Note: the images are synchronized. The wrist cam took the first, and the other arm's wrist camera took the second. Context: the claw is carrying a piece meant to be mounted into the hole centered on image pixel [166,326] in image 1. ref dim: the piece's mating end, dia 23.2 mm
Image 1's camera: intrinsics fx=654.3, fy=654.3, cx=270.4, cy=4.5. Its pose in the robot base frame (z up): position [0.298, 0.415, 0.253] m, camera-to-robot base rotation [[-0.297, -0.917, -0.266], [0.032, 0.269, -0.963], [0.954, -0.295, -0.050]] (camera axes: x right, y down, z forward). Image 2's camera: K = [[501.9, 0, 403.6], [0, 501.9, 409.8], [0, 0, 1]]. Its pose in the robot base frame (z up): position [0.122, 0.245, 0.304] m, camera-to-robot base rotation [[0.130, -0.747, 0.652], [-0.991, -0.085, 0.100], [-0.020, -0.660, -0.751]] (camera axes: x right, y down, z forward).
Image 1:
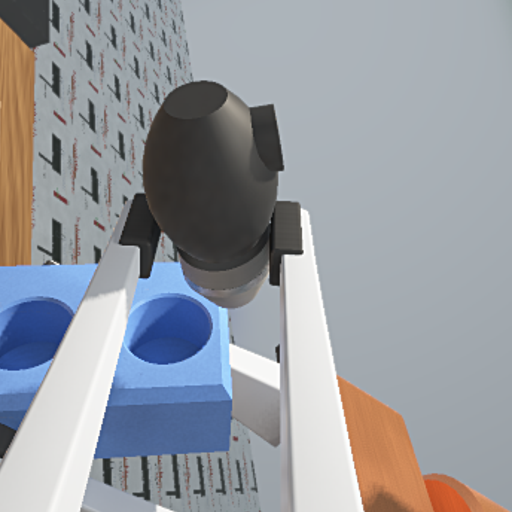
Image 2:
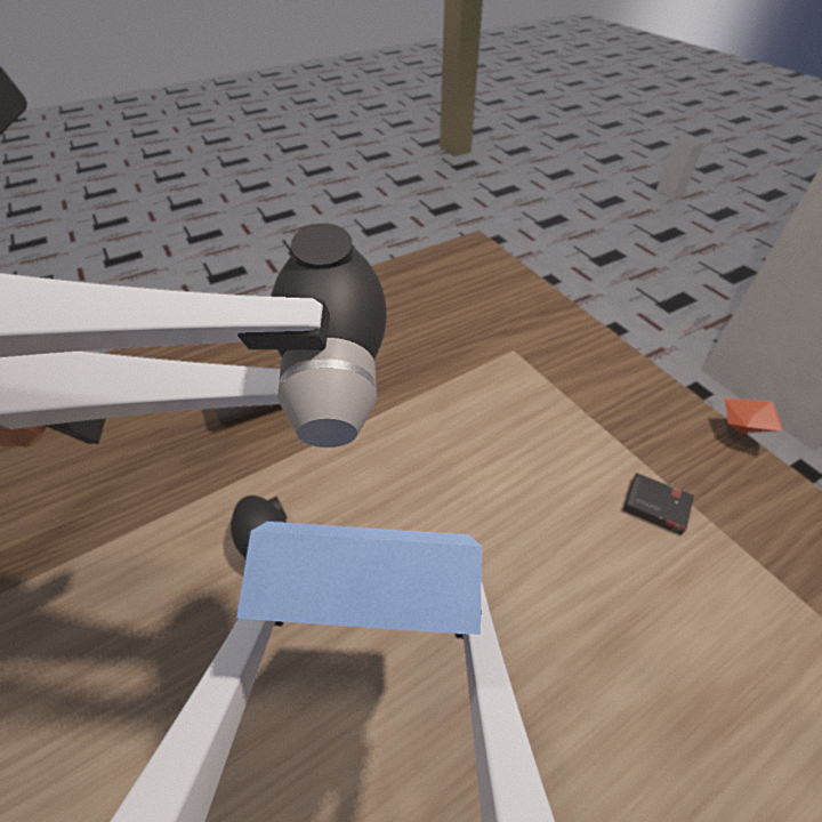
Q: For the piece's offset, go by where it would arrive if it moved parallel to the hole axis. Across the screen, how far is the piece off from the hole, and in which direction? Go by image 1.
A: 17 mm to the right

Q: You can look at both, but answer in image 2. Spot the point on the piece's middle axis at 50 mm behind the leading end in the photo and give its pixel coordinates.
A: (329, 277)

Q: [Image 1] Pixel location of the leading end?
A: (233, 285)

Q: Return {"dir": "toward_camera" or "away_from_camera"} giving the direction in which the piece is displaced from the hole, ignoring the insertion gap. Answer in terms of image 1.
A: {"dir": "toward_camera"}

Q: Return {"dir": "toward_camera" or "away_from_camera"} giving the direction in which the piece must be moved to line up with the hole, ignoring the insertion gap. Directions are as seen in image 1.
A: {"dir": "away_from_camera"}

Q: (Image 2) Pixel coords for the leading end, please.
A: (327, 433)

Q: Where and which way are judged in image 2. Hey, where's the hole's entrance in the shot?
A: (358, 534)

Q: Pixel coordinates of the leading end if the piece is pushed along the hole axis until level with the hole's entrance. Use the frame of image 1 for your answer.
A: (230, 347)

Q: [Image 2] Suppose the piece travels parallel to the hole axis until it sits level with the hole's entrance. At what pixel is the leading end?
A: (316, 523)

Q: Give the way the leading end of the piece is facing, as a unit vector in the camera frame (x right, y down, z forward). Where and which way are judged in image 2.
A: [0.07, 0.85, -0.52]

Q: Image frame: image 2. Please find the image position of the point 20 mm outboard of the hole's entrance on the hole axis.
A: (365, 456)

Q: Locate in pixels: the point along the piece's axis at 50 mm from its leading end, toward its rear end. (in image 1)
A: (201, 129)

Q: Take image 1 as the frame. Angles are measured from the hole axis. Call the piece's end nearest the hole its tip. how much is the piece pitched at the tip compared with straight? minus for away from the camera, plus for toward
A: -8°

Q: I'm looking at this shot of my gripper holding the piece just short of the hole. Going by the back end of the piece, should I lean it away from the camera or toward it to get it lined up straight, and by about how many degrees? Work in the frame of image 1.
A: Away from the camera, 8°

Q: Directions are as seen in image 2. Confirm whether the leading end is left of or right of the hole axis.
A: left

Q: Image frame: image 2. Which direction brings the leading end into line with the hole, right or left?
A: right

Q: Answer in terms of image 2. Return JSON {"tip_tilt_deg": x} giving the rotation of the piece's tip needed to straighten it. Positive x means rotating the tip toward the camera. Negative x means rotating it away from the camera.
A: {"tip_tilt_deg": -12}

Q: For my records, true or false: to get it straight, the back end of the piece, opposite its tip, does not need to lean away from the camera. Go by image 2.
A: True

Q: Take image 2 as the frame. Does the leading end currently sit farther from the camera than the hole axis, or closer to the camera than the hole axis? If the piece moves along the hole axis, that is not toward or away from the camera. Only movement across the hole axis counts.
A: closer

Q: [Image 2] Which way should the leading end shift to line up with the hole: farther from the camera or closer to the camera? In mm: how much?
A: farther, 16 mm
